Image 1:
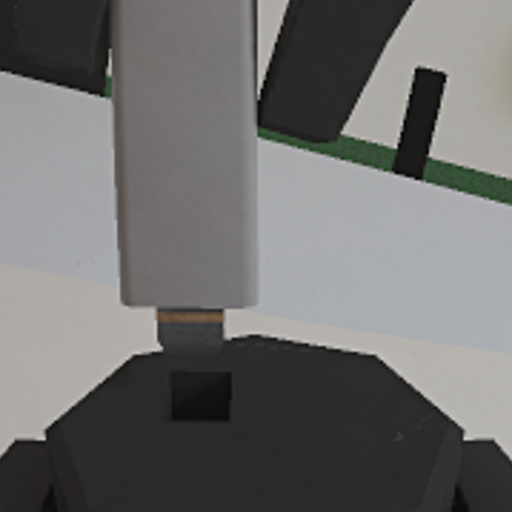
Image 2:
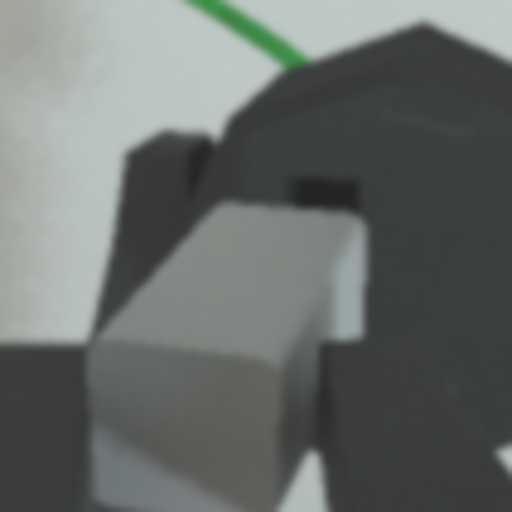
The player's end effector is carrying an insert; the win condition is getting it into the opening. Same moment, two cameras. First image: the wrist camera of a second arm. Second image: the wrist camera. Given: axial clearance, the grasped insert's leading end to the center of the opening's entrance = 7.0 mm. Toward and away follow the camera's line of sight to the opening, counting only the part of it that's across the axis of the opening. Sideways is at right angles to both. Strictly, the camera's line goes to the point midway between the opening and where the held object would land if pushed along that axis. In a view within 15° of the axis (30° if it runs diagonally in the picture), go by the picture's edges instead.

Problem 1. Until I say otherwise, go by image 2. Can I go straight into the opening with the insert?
Yes. It's lined up and straight, so push it straight in.
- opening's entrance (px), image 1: (198, 395)
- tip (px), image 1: (194, 337)
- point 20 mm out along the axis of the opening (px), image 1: (192, 216)
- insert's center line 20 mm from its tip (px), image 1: (189, 145)
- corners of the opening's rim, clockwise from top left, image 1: (169, 370), (232, 371), (229, 422), (160, 421)
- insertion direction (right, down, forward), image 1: [0.00, 0.96, 0.27]
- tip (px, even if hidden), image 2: (302, 256)
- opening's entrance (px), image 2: (320, 231)
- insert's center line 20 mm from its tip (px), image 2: (242, 346)
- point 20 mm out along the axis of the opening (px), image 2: (267, 311)
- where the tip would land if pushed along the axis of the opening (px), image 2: (319, 231)
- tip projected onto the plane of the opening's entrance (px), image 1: (197, 395)
